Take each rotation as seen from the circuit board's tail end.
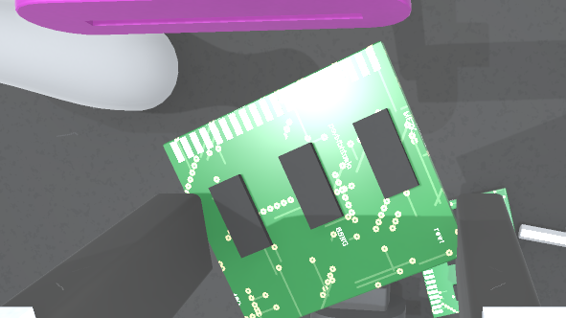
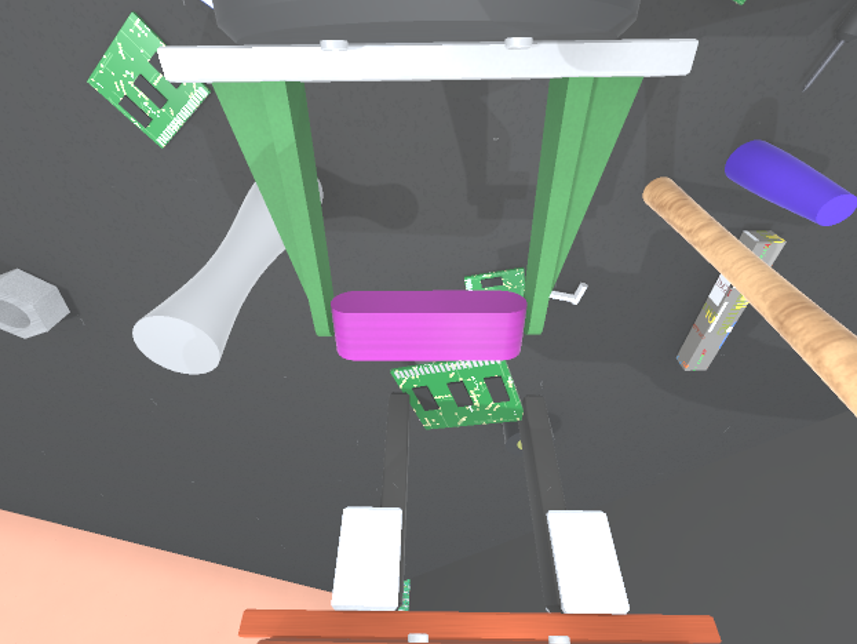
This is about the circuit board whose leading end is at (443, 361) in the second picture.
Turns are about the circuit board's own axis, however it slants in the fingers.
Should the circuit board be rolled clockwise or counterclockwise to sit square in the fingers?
clockwise
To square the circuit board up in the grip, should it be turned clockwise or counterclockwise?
clockwise
